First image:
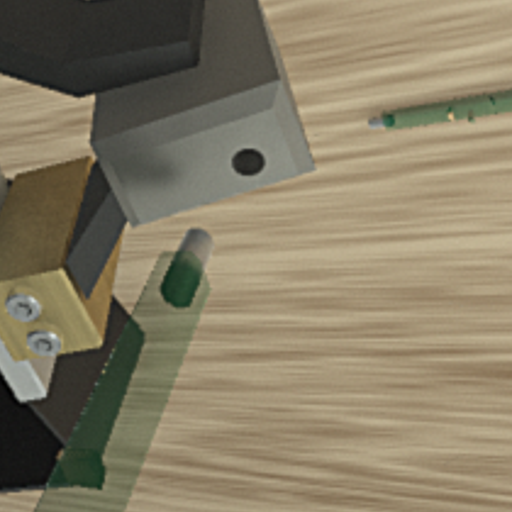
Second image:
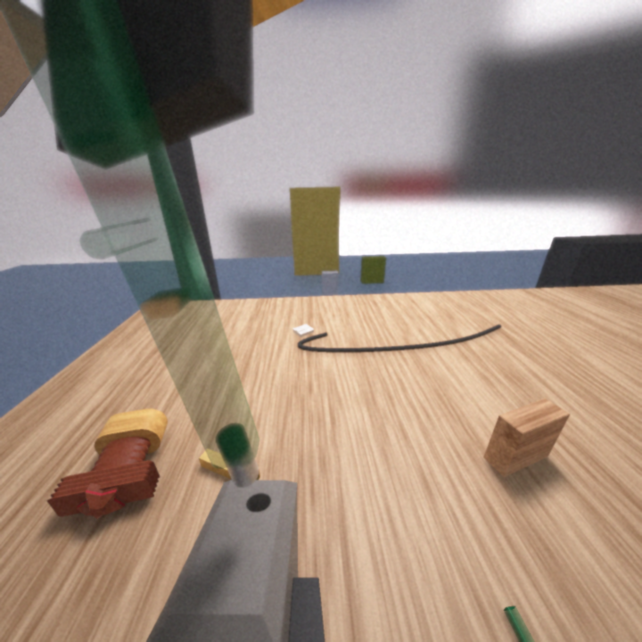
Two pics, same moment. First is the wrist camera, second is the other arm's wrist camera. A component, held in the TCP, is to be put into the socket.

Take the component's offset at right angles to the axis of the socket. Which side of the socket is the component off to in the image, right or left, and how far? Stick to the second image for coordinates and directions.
Left, 1.8 mm

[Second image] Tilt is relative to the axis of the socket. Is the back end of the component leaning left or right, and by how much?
Left, 12°

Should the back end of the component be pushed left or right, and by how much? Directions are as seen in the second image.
Right, 12°

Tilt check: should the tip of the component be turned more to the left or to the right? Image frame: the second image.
left

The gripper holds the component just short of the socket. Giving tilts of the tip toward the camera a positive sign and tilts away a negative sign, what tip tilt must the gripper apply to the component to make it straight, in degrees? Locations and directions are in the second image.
+17°

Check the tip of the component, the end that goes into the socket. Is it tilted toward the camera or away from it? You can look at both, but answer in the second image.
Away from it

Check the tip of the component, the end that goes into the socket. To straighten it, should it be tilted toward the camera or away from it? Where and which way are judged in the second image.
Toward the camera

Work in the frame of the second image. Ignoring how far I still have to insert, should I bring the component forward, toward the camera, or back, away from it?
I should bring it back.
